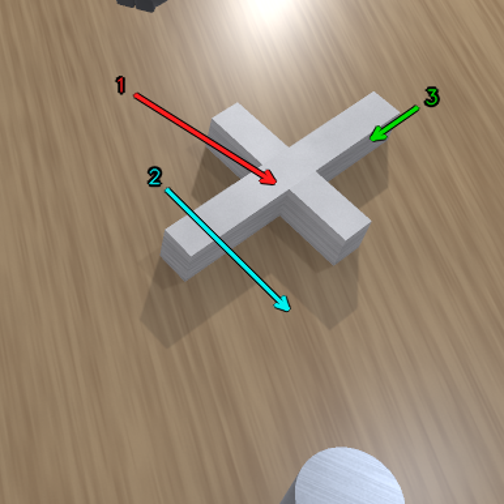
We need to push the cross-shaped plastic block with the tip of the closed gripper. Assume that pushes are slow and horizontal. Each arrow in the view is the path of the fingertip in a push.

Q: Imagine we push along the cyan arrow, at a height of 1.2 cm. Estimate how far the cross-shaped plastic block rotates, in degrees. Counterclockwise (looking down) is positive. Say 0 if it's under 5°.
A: 48
